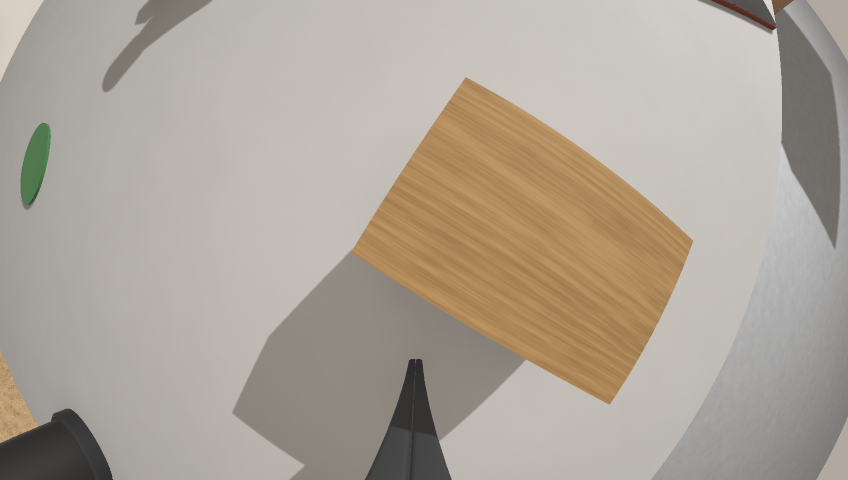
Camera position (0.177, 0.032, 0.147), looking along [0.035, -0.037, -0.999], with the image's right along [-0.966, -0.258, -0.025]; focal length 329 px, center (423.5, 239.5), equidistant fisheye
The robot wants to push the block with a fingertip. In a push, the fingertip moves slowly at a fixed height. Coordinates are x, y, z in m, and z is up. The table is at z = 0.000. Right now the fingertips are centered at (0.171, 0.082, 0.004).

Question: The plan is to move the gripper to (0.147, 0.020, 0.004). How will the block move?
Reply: It slides along with almost no turn.
